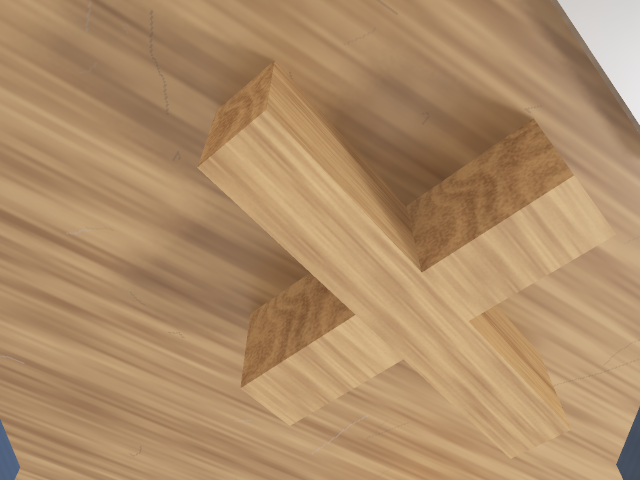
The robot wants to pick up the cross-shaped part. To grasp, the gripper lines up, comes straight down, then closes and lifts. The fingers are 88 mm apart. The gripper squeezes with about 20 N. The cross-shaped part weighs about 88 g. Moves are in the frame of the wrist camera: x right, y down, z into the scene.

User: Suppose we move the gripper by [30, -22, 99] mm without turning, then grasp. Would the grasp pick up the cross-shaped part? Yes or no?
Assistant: Yes

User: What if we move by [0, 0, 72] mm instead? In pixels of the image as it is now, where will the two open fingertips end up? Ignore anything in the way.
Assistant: [145, 343] and [492, 341]
